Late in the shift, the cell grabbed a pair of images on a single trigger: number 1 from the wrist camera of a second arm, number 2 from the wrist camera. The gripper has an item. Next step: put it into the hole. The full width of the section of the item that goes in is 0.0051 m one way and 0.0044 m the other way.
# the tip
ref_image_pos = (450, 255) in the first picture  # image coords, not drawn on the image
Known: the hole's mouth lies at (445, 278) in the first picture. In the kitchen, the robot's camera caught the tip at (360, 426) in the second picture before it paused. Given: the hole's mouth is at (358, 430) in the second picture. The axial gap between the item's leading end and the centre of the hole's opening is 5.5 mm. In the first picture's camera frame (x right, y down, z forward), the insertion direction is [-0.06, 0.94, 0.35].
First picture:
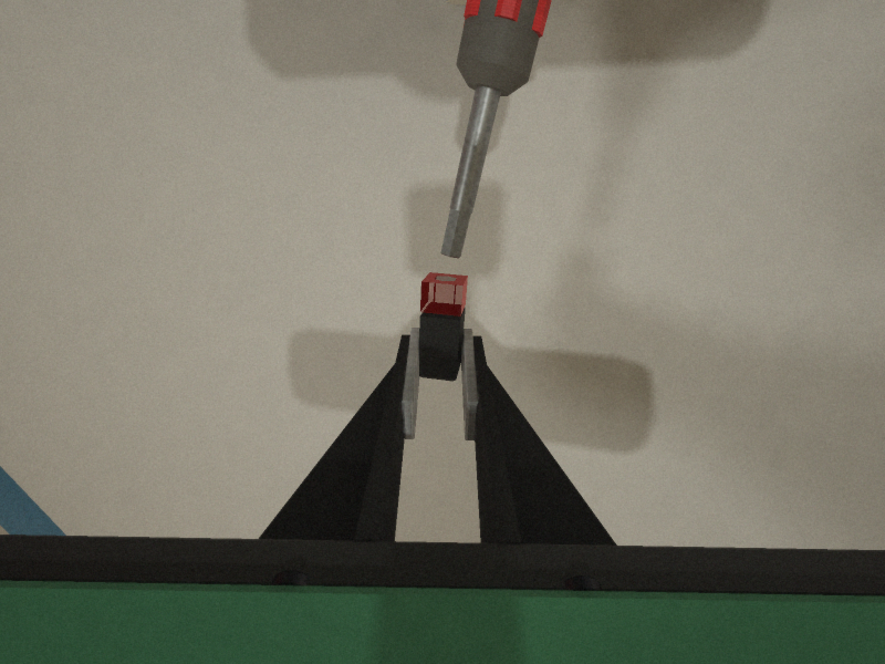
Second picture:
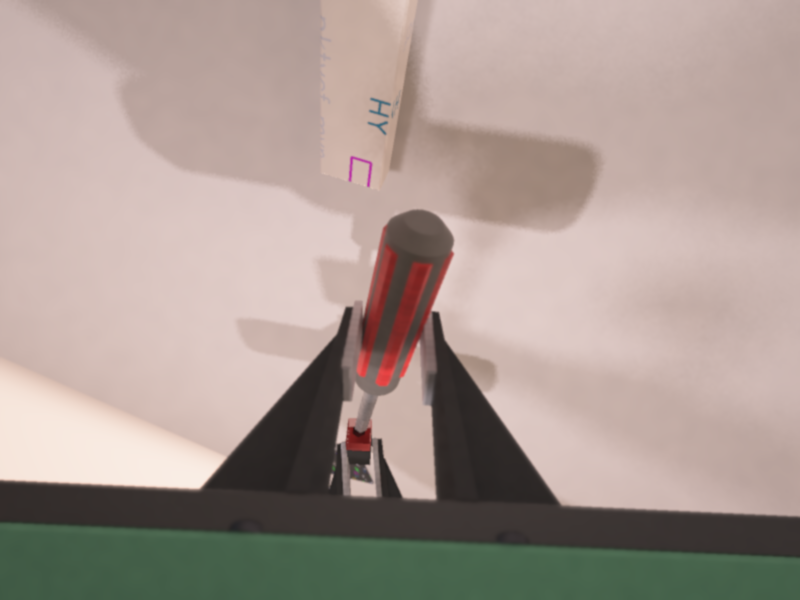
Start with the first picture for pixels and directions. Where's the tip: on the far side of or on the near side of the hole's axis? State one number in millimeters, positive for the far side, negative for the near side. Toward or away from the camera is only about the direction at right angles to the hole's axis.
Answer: -1

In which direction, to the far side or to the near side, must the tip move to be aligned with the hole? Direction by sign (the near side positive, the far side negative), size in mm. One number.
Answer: -1

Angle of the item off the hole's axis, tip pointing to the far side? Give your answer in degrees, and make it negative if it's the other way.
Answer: 0

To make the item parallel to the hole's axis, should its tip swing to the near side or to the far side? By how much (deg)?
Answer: 0°

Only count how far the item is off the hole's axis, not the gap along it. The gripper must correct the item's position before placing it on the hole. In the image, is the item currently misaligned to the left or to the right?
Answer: To the right

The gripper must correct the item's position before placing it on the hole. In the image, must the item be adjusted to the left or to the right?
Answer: To the left

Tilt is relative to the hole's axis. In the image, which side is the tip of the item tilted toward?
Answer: Left

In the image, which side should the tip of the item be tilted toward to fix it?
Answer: Right
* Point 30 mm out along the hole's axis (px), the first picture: (453, 136)
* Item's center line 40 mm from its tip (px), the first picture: (496, 53)
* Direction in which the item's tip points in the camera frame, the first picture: [-0.22, 0.92, 0.34]
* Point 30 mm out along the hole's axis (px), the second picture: (356, 392)
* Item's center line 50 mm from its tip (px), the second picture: (384, 349)
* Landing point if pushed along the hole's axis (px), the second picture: (361, 432)
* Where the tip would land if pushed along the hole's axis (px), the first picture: (449, 279)

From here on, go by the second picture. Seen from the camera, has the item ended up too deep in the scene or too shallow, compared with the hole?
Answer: Too shallow

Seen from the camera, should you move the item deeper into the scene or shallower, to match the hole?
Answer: Deeper

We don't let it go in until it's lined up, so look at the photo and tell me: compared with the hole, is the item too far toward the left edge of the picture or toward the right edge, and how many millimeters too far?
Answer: Toward the right edge, 1 mm
